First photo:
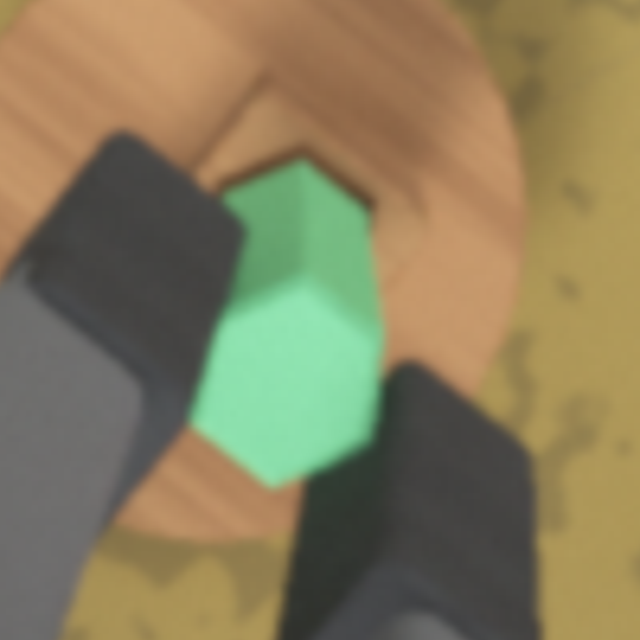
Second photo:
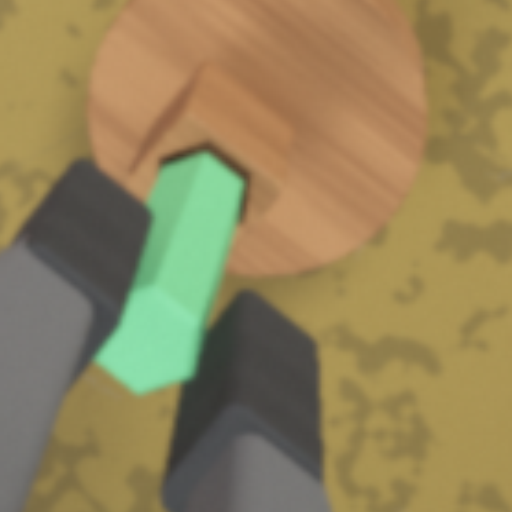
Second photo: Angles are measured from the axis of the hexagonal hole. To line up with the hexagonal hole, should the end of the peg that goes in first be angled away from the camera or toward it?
toward
